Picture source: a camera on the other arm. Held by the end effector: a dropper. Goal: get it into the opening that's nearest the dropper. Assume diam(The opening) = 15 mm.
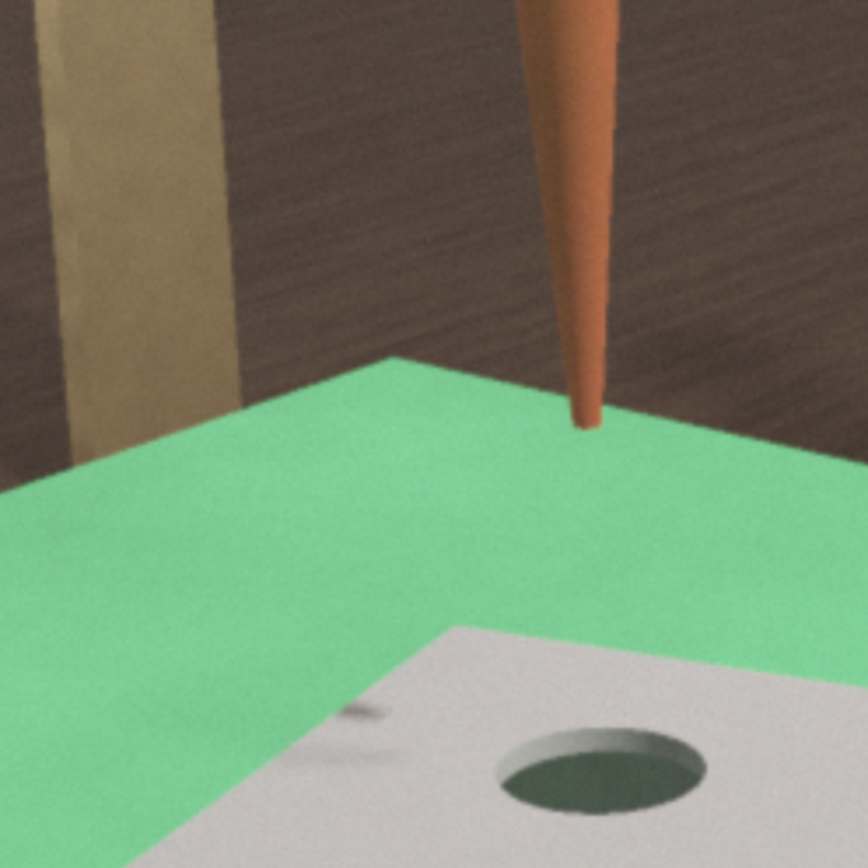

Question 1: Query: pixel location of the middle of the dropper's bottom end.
(586, 425)
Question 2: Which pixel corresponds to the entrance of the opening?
(600, 769)
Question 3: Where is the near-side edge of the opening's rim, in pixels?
(602, 814)
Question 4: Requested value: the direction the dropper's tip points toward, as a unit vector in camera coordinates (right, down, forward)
[0.06, 0.97, 0.25]
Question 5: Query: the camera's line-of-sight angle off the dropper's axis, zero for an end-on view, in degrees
72
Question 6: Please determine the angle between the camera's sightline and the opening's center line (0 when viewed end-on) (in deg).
66
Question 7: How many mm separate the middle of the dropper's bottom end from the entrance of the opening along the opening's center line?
25.3 mm
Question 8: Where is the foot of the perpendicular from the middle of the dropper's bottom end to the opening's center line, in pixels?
(587, 429)
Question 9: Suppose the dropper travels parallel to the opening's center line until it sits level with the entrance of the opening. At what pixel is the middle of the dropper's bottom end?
(600, 763)
